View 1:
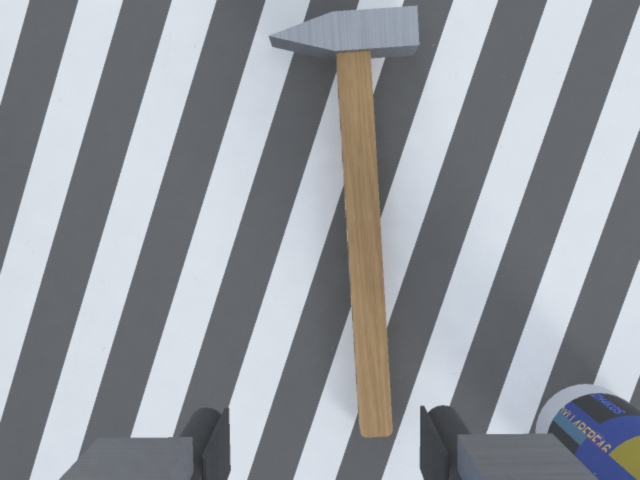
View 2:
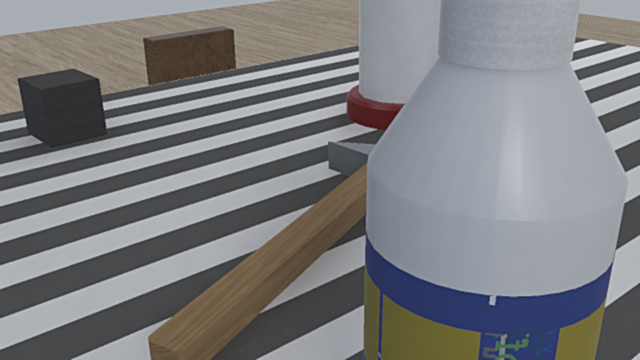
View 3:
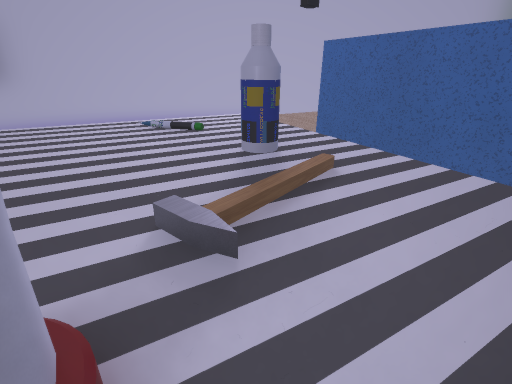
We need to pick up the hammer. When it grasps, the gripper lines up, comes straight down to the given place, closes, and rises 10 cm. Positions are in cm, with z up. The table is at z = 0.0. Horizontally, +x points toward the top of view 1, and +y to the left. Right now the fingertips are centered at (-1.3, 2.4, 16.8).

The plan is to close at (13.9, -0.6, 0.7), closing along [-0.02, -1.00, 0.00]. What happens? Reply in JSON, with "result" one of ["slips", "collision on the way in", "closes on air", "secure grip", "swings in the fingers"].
{"result": "collision on the way in"}
